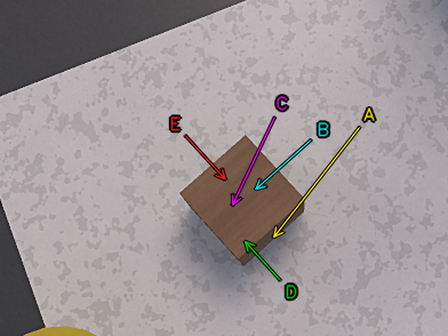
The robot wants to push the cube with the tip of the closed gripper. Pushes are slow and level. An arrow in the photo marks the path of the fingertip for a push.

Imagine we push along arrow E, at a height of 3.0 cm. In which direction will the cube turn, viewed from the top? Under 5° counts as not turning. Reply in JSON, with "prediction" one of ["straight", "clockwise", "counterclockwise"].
{"prediction": "straight"}
